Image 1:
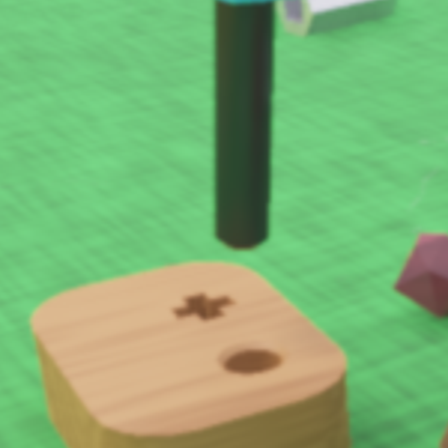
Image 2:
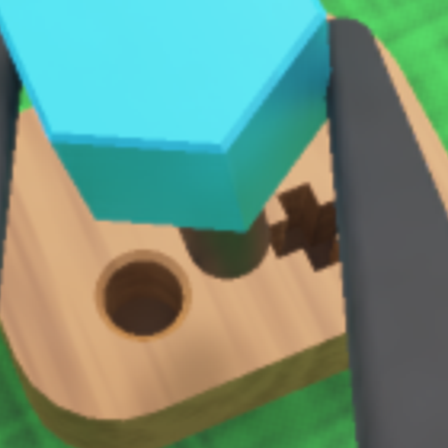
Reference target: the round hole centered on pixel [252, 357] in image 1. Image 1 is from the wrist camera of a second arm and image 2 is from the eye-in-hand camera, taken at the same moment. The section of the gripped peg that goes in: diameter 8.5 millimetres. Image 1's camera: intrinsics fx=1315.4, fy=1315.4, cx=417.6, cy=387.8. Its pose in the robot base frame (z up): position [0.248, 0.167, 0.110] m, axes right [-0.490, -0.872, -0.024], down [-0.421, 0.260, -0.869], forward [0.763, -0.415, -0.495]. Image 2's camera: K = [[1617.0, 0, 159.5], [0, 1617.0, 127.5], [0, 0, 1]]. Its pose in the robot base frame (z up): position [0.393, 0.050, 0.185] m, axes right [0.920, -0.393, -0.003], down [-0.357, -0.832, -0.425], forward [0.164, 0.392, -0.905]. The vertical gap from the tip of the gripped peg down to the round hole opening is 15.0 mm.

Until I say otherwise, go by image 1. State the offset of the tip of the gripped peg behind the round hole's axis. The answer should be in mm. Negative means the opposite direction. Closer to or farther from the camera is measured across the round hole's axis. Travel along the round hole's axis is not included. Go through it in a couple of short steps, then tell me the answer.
Image 1: tip at (241, 242), round hole at (252, 357)
Image 2: tip at (229, 242), round hole at (143, 295)
Let g be the gap along the axis, d the offset away from image 1's camera, and s the offset to the right in image 1
s ≈ 0.0 mm
In image 1 it looks 17.4 mm out along the axis: 0.88 g + 0.47 d = 17.4
In image 2 it looks 8.9 mm across the axis (right is positive): 1.0 d + 0.01 s = 8.9
Solving: g = 15.0 mm, d = 8.9 mm
Final answer: 8.9
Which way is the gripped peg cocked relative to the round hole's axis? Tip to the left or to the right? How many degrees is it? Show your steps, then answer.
Tip at (241, 242)
30 mm back along its center line: (244, 52)
If it were straight, that would be at (222, 44)
The difference has a component of 20.7 px to the right
At about 7.25 px/mm, that's 20.7 / 7.25 = 2.9 mm
Its upper end leans asin(2.9 / 30) = 6° that way, so its tip points to the left
Final answer: 6° left
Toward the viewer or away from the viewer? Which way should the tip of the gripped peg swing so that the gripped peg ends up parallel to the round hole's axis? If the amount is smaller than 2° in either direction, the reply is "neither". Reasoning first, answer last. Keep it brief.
If it were straight, the gripped peg would be seen about 67° from end-on
It's seen about 60° from end-on
Its upper end leans 67 - 60 = 7° toward the viewer, so its tip points away from the viewer
Final answer: toward
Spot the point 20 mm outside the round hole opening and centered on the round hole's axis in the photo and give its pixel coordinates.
(240, 234)
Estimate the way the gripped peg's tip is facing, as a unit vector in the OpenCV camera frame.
[-0.09, 0.81, 0.58]
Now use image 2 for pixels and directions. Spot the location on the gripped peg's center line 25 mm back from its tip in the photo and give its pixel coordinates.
(204, 166)
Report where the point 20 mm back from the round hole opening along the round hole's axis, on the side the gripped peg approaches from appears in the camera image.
(140, 227)
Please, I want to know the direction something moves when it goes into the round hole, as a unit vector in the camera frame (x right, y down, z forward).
[0.00, 0.42, 0.91]
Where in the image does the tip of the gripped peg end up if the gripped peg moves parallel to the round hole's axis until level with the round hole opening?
(224, 291)
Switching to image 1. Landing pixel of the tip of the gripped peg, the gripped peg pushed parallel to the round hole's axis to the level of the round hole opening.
(250, 330)
